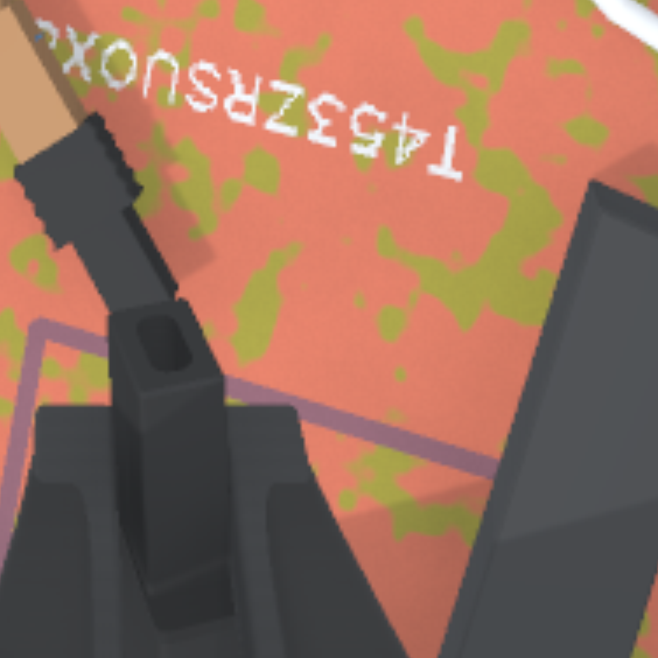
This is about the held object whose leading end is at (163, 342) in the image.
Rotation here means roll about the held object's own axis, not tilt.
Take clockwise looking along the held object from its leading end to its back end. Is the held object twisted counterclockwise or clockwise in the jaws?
Counterclockwise
